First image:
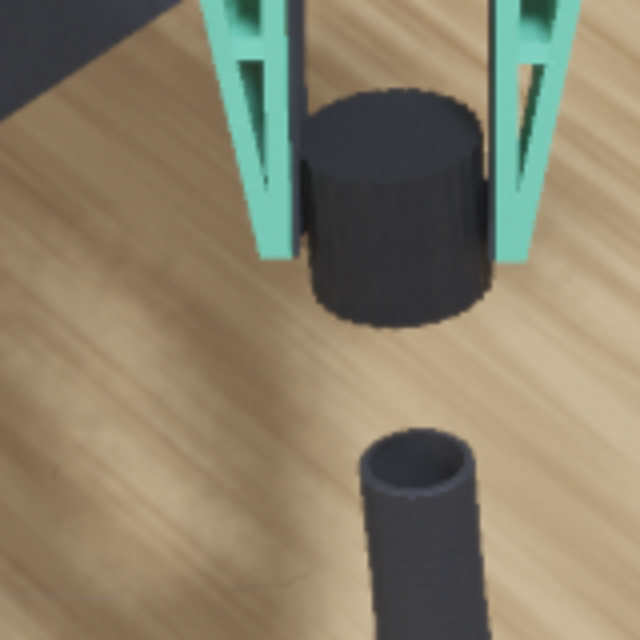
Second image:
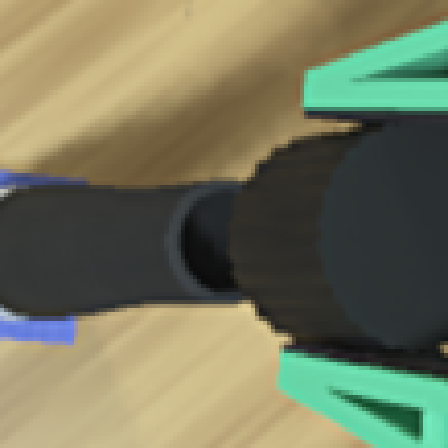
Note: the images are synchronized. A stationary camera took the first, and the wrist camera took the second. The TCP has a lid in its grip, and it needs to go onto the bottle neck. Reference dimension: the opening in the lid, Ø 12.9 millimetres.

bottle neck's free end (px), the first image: x=416, y=460
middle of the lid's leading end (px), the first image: x=402, y=279
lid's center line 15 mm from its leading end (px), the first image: x=390, y=146
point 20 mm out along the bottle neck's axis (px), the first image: x=400, y=295
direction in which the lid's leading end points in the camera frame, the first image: [0.03, 0.76, 0.65]
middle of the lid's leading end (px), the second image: x=325, y=240
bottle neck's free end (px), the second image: x=227, y=242
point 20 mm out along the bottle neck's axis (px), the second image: x=321, y=237
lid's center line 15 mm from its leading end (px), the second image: x=413, y=235
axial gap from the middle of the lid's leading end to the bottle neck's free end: 22.2 mm
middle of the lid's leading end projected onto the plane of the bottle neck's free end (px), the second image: x=221, y=245
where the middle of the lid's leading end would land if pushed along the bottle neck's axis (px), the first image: x=420, y=463

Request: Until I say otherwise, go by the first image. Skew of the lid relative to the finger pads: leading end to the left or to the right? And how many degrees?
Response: right, 4°
